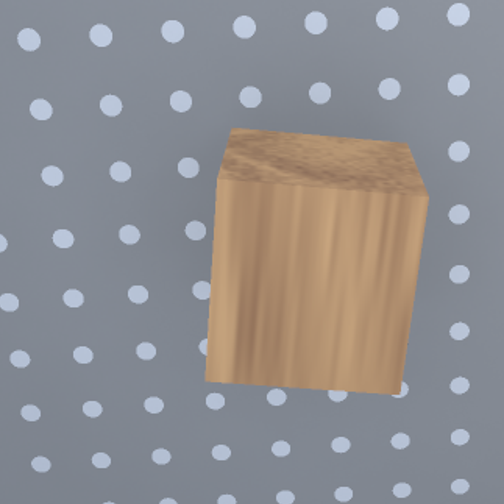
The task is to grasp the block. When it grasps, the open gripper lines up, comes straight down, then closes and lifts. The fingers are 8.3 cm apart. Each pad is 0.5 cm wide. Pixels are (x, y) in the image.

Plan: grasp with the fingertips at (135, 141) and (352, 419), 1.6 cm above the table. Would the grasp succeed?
No.
